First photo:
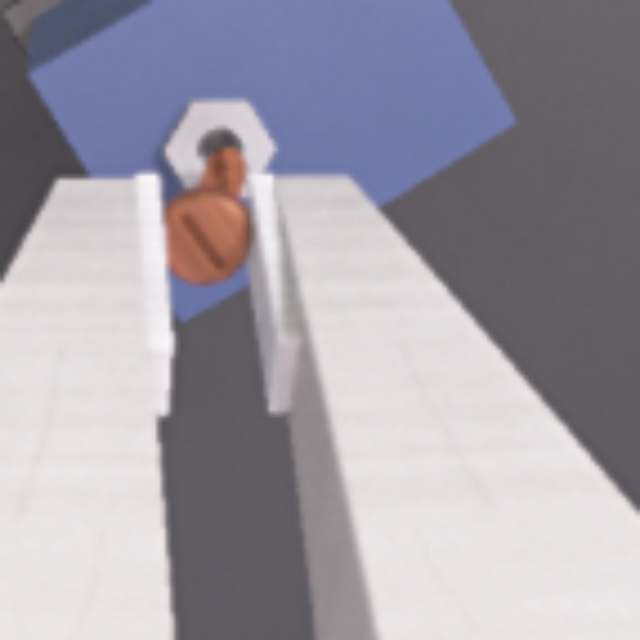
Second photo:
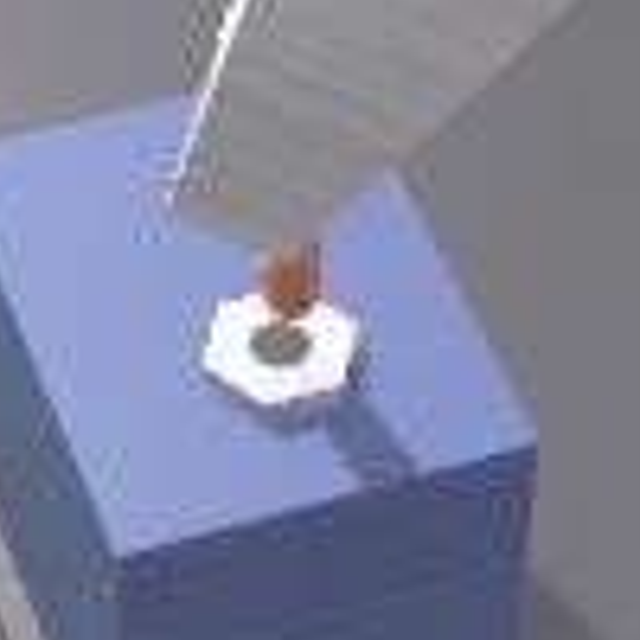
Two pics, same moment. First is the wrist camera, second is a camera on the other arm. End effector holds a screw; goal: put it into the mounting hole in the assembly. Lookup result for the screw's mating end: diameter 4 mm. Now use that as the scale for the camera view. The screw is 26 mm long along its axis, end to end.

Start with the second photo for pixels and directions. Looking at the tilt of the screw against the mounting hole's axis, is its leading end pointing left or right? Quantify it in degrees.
Unclear from this view: probably between 13° left and 18° right. I'd look again from closer, or from another side.
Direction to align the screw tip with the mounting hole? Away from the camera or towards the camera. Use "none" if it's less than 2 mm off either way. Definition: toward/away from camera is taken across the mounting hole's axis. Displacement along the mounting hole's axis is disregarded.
none
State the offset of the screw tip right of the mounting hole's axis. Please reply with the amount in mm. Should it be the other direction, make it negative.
0.6
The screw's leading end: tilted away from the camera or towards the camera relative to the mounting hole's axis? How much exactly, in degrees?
Can't tell exactly from this view: probably between 4° away and 35° away. I'd look again from closer, or from another side.
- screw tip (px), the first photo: [227, 167]
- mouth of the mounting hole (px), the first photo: [220, 150]
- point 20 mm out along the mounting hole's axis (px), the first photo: [243, 203]
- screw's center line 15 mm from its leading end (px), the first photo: [214, 207]
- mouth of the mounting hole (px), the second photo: [280, 344]
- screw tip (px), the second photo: [291, 296]
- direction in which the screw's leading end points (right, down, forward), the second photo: [0.03, 0.45, 0.89]
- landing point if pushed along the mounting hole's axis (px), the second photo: [290, 343]
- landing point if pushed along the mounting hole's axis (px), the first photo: [222, 156]
